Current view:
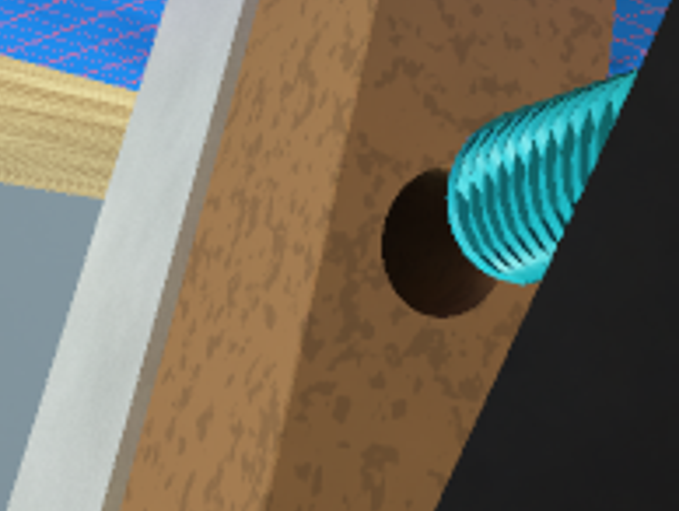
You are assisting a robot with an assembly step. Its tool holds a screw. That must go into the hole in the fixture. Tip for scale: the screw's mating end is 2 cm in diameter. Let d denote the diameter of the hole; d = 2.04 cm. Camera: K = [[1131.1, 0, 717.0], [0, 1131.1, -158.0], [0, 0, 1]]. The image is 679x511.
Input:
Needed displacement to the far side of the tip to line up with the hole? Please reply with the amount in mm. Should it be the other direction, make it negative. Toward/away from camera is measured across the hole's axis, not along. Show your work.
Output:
Tip at (518, 196), hole at (447, 240)
Gap along the axis ≈ 31.4 mm
Pushed straight in, it lands at (391, 221)
Its miss has a component of 54.4 px to the near side
Scale that way ≈ 6.5 px/mm
Offset = 54.4 / 6.5 = 8.4 mm
Answer: 8.4
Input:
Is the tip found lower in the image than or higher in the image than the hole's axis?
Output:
higher
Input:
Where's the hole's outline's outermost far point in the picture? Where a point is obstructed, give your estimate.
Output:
(508, 229)
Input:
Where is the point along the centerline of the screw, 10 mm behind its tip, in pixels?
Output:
(563, 186)
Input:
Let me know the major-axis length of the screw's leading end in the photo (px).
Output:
157
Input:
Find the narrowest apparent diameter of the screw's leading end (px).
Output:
132
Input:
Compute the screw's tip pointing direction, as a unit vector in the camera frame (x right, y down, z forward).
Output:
[-0.63, 0.34, 0.70]
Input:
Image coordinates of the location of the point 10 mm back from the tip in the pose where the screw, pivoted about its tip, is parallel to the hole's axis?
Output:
(567, 187)
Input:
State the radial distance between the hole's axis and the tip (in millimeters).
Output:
9.2
